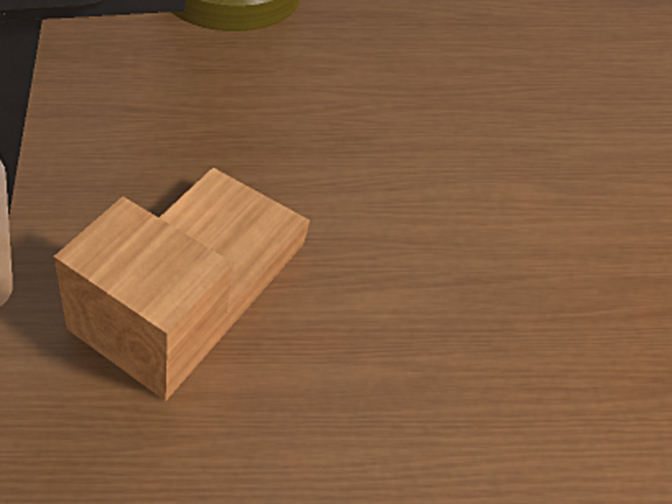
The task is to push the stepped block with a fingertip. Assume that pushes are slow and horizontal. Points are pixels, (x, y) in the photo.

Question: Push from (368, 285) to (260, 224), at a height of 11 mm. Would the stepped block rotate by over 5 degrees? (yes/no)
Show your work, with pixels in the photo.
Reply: In the photo, it goes mostly left.
The center of mass is at (172, 278). Projected to the push's height, it's at (172, 288).
The push's line passes above the center of mass.
Pushing left, above the center of mass, turns it counterclockwise.
Answer: yes
